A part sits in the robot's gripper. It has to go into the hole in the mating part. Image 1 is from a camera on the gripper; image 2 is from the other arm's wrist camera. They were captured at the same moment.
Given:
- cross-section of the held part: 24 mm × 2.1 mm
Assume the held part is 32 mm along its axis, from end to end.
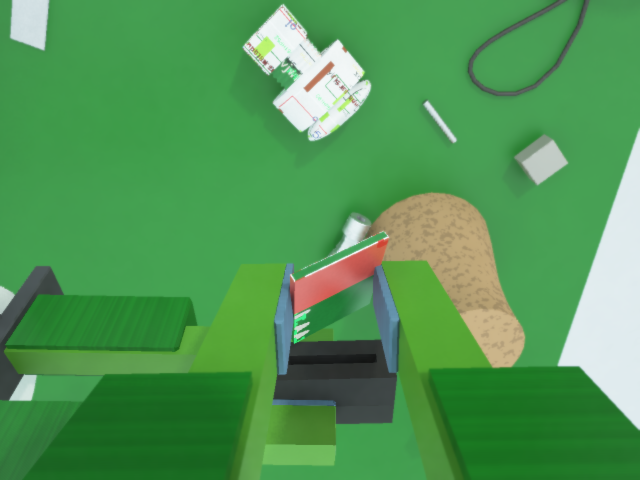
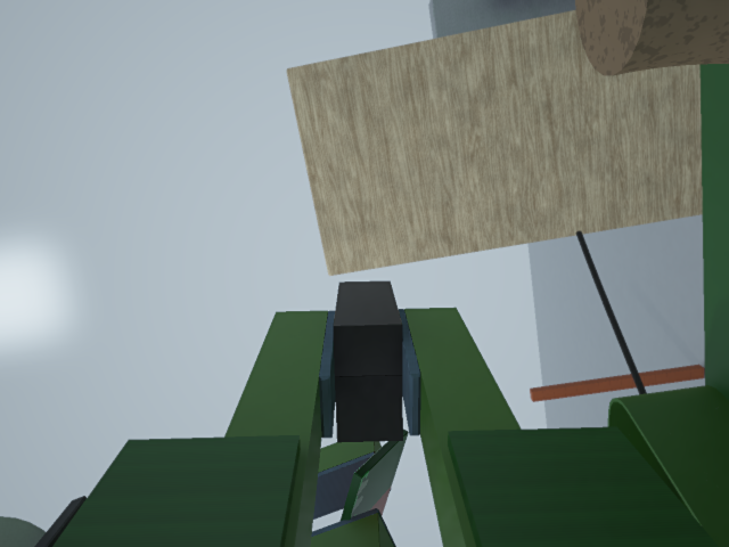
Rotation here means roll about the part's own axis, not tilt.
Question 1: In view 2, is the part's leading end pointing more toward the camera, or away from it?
Toward
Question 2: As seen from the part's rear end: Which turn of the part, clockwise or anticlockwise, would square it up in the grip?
Clockwise
